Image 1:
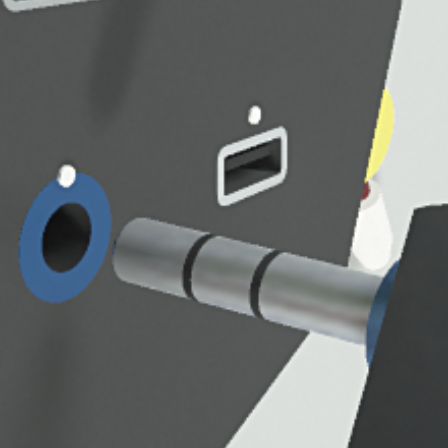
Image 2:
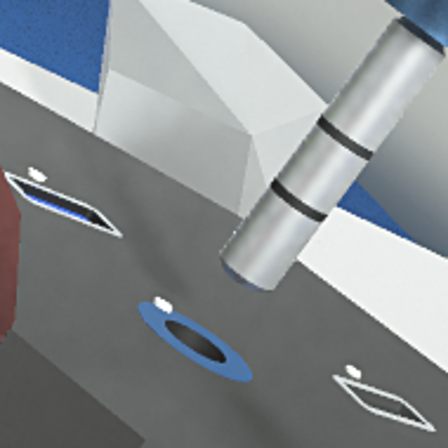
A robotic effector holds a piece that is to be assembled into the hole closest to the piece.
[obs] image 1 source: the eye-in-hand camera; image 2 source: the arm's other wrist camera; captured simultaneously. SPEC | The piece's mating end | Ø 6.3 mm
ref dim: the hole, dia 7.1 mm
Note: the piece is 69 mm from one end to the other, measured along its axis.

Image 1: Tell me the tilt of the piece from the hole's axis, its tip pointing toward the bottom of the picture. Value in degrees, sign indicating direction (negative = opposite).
-3
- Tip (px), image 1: (127, 247)
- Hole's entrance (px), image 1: (66, 237)
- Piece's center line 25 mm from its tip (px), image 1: (348, 304)
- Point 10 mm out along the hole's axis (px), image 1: (148, 253)
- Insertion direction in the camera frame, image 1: [-0.92, -0.11, 0.38]
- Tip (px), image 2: (240, 278)
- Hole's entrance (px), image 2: (195, 341)
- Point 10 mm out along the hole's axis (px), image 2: (255, 255)
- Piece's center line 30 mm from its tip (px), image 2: (425, 29)
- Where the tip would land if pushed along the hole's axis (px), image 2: (196, 341)
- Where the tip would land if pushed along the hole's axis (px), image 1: (68, 236)

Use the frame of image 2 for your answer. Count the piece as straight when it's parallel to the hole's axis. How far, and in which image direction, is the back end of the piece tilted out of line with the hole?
2° to the right

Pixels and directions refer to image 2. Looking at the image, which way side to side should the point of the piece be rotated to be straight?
Right

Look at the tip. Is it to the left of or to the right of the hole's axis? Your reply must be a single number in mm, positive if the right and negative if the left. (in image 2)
0.1
